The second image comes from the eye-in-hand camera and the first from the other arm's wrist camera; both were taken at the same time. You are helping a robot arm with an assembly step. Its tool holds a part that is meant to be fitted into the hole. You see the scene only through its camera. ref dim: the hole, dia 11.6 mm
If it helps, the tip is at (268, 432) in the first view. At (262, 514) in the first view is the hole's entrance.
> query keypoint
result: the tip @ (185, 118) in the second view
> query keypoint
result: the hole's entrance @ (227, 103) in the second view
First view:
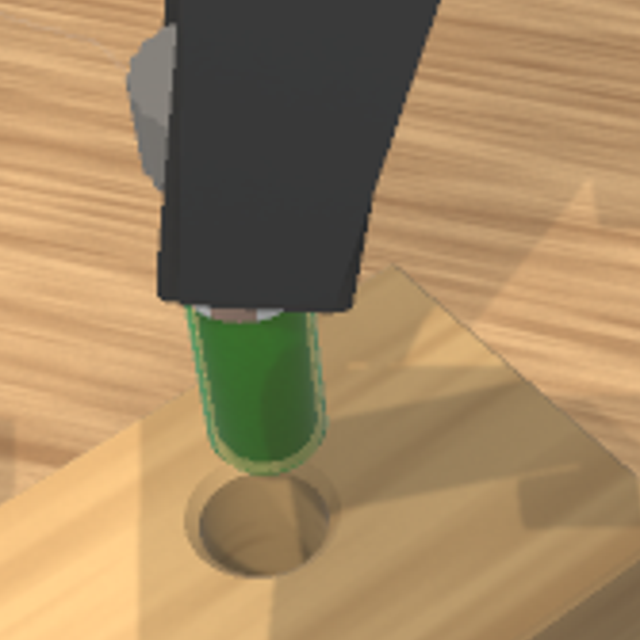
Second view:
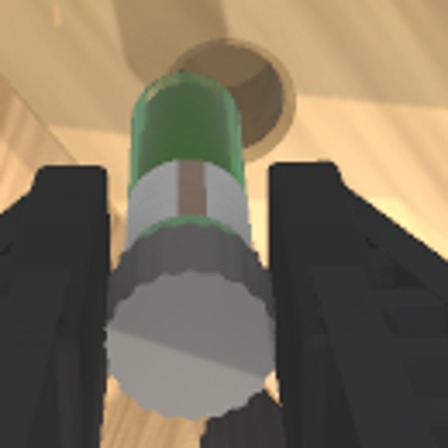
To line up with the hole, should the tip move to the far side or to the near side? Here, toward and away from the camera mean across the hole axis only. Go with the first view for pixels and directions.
Near side
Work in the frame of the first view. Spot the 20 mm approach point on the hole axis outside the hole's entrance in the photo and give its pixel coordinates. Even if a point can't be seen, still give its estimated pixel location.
(240, 368)
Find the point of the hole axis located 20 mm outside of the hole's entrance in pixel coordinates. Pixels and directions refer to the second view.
(234, 192)
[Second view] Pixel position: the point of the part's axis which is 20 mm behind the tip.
(187, 213)
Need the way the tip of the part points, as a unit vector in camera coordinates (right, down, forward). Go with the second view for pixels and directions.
[-0.04, -0.51, 0.86]
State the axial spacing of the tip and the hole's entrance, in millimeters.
6.3
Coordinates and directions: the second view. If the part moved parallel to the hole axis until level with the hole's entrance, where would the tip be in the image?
(185, 93)
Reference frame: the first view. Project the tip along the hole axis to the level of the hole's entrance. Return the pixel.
(274, 476)
